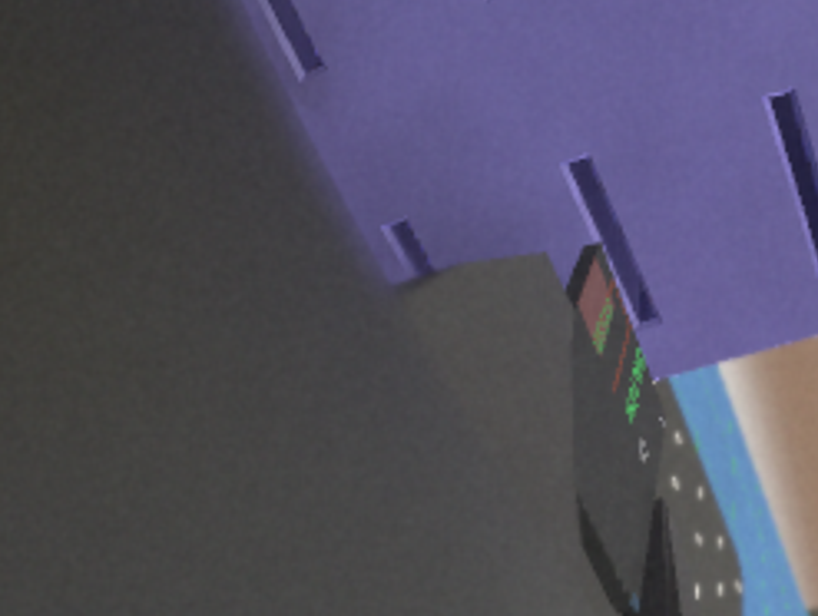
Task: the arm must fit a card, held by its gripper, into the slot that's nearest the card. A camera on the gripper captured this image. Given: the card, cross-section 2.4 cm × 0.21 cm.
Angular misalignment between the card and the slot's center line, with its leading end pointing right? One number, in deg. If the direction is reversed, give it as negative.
5

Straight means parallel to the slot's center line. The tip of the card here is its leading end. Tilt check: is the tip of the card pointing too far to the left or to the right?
right

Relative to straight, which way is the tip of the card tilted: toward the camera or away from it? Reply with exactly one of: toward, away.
away

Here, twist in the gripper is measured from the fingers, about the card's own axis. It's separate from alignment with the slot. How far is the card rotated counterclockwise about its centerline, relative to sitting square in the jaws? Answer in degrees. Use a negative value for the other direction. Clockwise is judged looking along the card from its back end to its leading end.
0

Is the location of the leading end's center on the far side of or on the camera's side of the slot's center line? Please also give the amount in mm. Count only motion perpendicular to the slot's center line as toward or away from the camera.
Far side, 5.3 mm

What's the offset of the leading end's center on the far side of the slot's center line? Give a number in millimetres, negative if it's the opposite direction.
5.3

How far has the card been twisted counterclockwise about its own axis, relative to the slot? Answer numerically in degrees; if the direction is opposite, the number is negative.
-1

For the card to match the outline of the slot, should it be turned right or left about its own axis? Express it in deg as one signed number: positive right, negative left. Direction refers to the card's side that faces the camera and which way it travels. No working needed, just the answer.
-1

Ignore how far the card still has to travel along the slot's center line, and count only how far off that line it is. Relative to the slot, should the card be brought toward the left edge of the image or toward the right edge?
It should be brought toward the left edge.

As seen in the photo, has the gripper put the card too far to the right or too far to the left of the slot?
It has put it too far to the right.
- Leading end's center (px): [626, 334]
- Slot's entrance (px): [613, 248]
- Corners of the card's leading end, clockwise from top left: [583, 245], [600, 240], [666, 414], [650, 418]
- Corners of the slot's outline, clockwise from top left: [566, 166], [585, 160], [656, 321], [638, 326]
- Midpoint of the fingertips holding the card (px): [603, 416]
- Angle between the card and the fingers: 9 degrees
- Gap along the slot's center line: 10.4 mm
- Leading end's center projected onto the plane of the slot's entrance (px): [629, 285]
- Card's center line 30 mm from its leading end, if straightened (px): [616, 536]
